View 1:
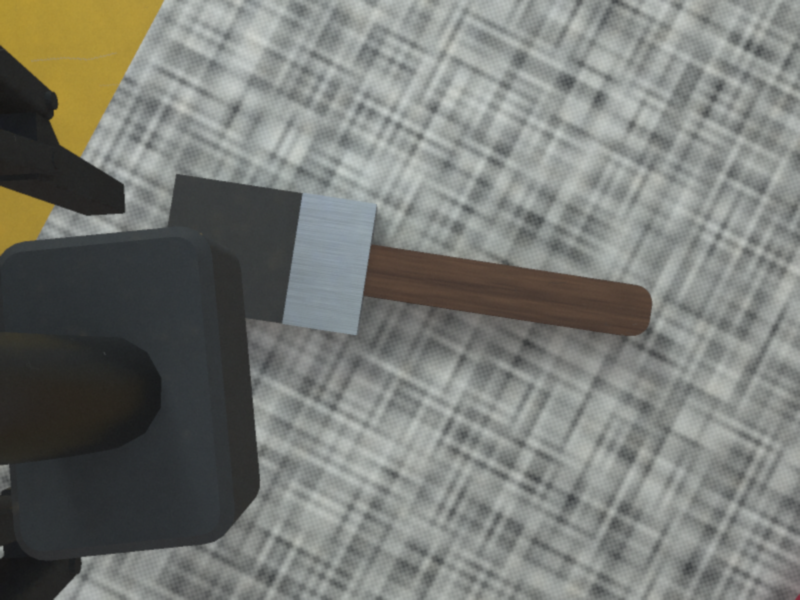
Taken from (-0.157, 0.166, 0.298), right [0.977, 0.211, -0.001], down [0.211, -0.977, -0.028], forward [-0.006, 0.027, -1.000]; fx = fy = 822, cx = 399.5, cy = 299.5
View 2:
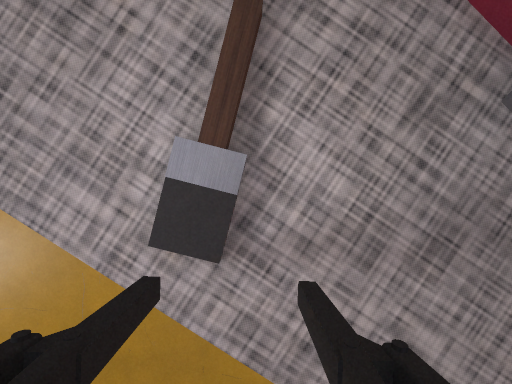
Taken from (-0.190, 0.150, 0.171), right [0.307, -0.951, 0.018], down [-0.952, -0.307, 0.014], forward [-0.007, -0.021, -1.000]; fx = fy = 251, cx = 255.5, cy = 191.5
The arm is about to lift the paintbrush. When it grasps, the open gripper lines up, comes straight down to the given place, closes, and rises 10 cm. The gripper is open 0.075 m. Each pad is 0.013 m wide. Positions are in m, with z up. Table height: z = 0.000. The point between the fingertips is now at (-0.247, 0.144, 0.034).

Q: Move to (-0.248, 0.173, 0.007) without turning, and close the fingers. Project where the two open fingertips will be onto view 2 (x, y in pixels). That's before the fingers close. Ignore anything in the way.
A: (133, 260) and (248, 263)

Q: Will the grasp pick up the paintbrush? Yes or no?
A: No
